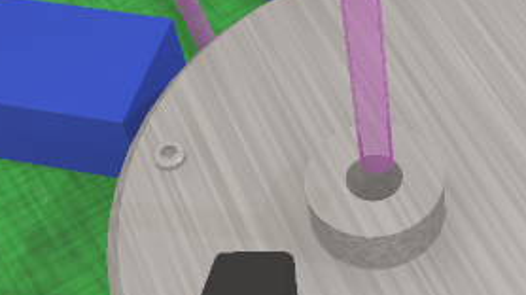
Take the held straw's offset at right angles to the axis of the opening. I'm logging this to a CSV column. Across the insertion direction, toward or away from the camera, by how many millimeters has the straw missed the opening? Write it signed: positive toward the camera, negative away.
5.2
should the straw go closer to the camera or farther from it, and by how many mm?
farther from the camera, 5.2 mm
